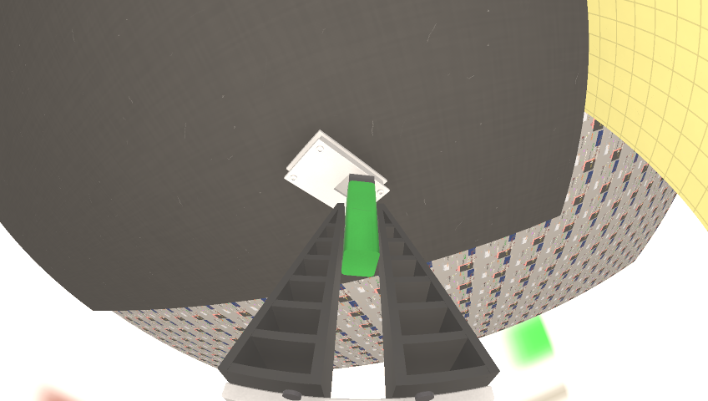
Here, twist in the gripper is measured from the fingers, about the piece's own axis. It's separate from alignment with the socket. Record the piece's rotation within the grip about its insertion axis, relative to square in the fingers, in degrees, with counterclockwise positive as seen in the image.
-7°
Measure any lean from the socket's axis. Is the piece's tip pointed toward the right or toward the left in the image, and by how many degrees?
Toward the right, 5°
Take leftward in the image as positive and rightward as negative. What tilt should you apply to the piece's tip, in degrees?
5°
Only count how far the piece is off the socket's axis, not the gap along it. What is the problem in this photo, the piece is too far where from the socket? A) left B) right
B
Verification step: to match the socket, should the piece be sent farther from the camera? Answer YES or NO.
YES
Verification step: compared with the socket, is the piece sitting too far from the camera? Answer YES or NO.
NO
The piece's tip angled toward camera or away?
away
